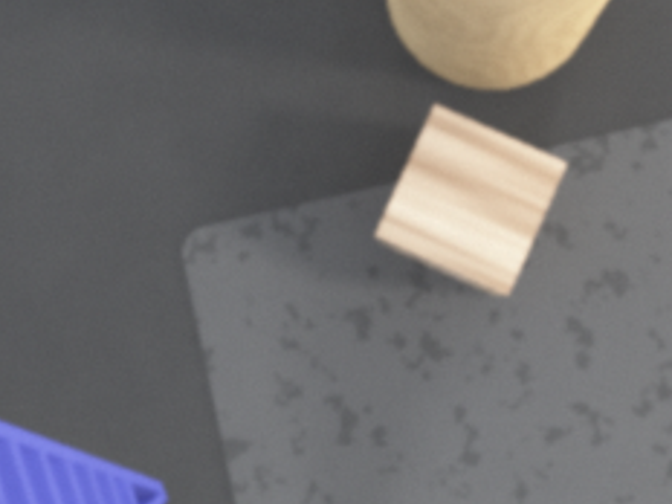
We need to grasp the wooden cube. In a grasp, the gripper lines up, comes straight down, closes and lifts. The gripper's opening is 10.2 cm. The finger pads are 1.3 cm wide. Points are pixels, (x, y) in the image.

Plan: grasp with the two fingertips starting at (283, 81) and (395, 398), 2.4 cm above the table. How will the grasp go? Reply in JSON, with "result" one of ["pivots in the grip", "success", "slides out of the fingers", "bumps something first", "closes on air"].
{"result": "closes on air"}
